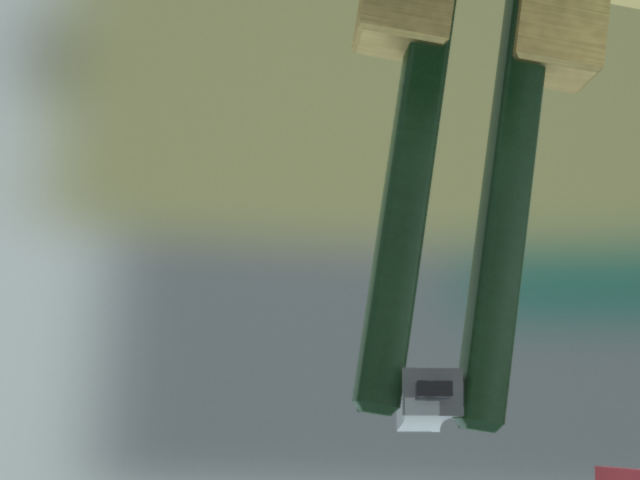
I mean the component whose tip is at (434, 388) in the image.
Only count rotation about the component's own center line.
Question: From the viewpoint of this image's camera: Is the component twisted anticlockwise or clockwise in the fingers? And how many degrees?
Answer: 7.9° anticlockwise
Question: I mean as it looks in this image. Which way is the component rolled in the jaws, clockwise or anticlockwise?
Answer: Anticlockwise
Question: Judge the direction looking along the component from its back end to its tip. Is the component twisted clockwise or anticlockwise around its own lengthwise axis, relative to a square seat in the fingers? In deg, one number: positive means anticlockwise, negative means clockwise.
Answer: -7.9
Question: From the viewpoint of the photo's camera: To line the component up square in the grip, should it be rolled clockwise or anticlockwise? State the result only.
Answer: Clockwise
